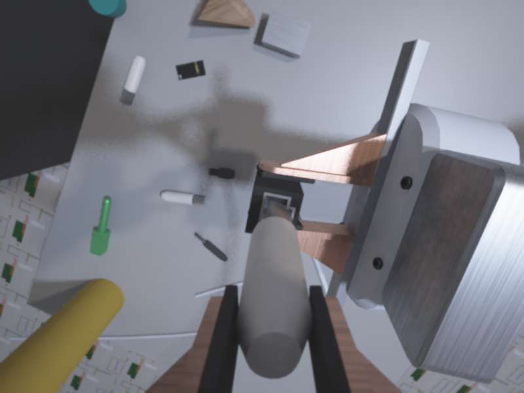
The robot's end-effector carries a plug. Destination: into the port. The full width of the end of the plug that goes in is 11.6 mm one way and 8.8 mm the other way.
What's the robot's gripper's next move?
Roll the plug 11 degrees counterclockwise, as seen from its back end. Then slide it straight in.
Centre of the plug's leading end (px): [273, 219]
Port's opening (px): [273, 214]
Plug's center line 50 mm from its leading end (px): [273, 333]
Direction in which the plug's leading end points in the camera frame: [0.03, -0.30, 0.95]
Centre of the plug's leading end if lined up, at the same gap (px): [273, 218]
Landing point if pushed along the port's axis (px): [273, 214]
